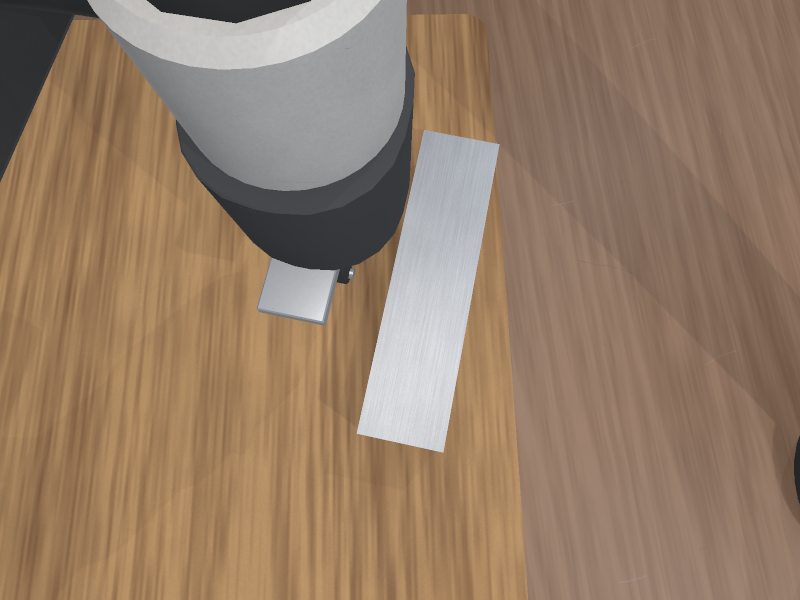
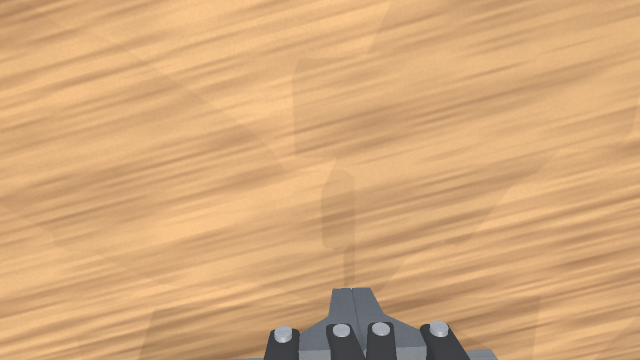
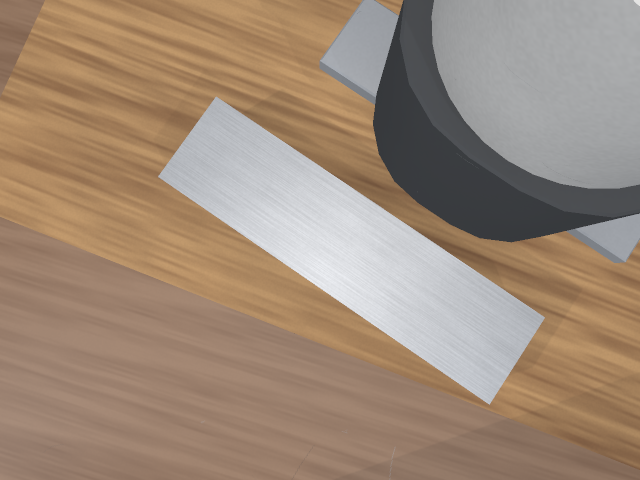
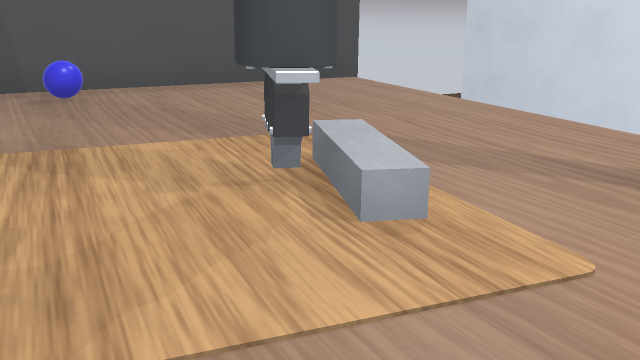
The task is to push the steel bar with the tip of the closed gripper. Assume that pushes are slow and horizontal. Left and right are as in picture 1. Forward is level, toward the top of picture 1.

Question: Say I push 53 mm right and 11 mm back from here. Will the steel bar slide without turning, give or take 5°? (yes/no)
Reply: no
